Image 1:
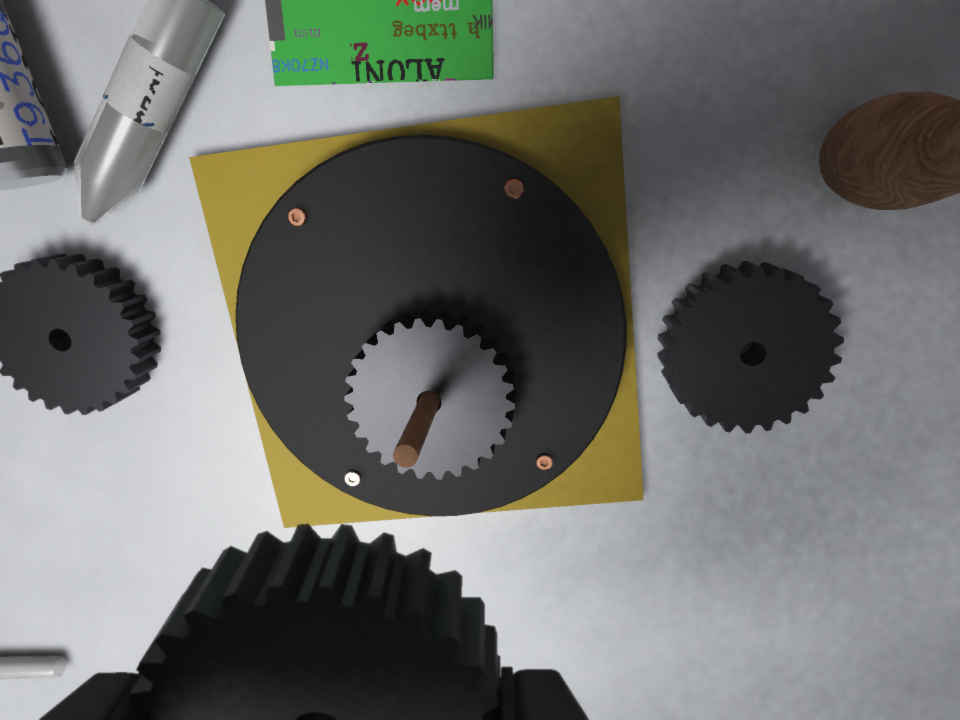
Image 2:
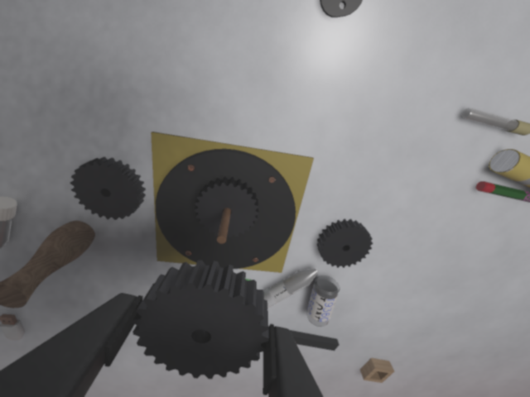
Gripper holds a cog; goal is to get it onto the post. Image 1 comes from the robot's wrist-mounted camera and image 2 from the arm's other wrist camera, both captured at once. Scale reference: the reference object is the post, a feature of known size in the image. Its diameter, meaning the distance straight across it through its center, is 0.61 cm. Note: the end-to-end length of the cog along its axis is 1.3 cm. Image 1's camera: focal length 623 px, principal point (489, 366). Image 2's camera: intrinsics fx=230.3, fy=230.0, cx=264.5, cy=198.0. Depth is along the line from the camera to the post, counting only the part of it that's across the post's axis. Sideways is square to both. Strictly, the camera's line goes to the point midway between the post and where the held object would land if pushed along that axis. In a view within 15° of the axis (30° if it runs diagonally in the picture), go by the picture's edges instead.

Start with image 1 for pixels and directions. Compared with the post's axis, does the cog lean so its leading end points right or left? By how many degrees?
5° left
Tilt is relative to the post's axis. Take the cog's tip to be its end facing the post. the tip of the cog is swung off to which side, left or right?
left
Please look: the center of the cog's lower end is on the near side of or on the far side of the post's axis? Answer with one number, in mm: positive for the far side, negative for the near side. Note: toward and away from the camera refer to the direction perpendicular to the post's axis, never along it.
6.6
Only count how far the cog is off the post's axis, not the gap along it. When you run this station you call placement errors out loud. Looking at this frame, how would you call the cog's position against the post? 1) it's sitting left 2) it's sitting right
2
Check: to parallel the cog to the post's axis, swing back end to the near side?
Yes
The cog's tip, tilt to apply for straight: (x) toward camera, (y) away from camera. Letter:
y
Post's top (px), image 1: (405, 456)
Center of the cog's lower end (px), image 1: (338, 658)
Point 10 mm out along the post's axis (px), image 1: (396, 475)
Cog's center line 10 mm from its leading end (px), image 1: (322, 714)
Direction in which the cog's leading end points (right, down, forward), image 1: [0.00, -0.38, 0.93]
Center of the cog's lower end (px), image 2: (208, 309)
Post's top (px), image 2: (221, 239)
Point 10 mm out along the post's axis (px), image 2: (219, 249)
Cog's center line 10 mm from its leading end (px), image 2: (203, 330)
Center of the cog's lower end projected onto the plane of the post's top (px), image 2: (223, 231)
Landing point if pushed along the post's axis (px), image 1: (407, 483)
